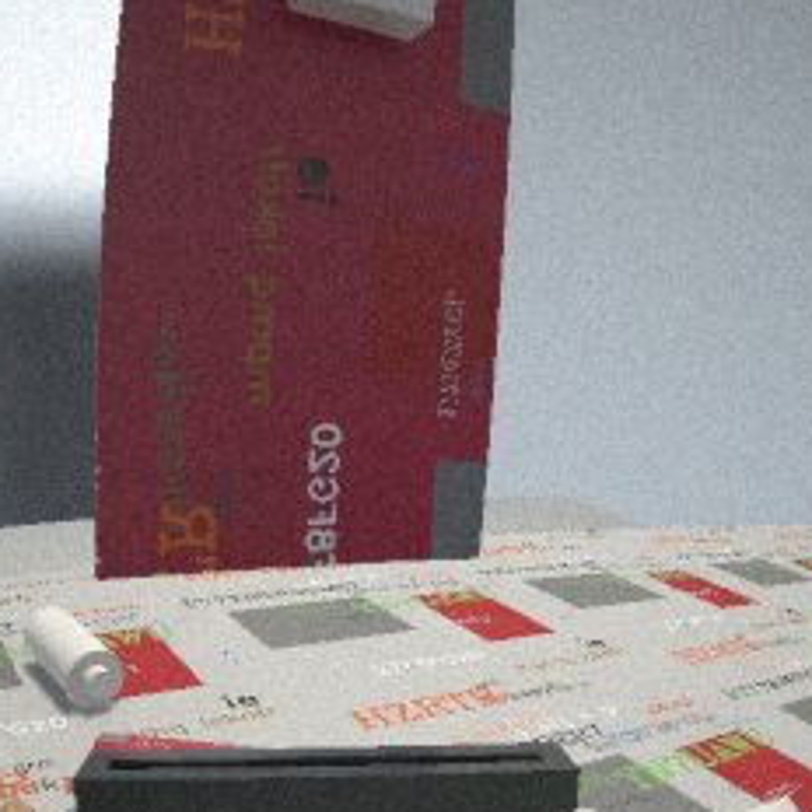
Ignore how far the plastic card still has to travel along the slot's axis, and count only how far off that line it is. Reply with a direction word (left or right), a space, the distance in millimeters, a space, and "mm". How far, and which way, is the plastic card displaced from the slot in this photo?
left 2.7 mm

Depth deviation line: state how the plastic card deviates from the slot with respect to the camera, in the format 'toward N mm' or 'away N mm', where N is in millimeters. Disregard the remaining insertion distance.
away 6.3 mm

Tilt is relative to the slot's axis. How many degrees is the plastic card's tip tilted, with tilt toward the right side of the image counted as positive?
-2.9°

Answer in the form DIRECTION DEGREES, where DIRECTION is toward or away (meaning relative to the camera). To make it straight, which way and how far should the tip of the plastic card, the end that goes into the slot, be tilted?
toward 4.6

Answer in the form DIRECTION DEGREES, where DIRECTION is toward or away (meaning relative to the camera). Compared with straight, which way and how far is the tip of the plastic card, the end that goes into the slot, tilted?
away 4.6

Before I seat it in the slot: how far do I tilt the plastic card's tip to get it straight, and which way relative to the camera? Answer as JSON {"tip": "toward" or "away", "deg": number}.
{"tip": "toward", "deg": 4.6}
